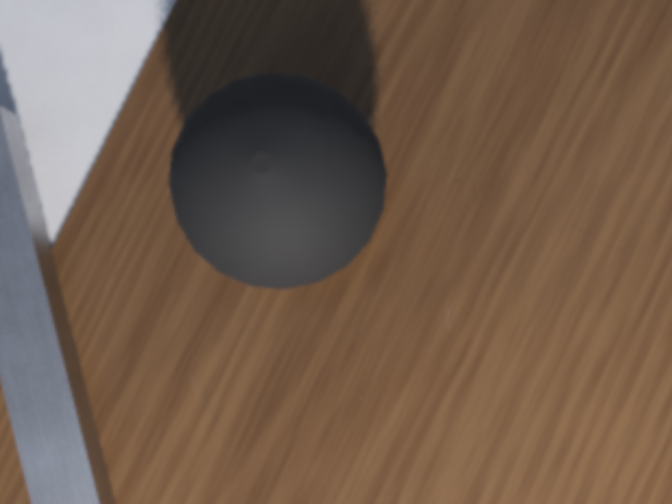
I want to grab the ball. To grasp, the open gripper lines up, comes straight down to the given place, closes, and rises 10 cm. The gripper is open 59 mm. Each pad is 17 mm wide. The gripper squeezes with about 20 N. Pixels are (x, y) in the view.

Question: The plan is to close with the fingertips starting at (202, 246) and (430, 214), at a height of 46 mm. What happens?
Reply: A finger hits the ball on the way in.
